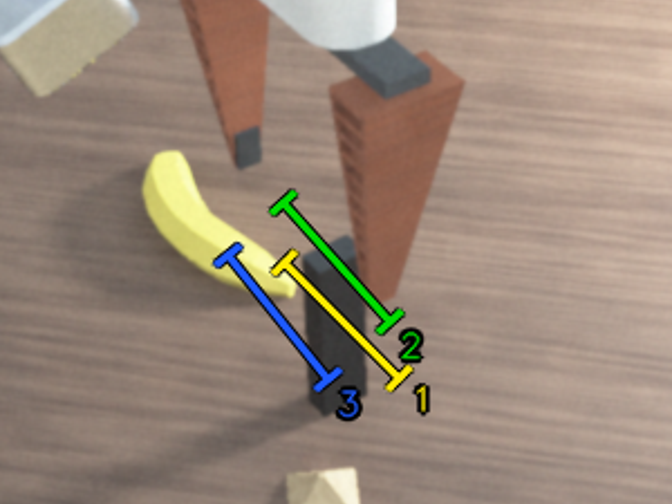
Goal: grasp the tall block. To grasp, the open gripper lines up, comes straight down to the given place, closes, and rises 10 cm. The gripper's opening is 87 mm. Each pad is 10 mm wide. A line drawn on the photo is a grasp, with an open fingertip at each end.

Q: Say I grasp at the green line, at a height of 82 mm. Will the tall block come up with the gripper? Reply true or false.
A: true
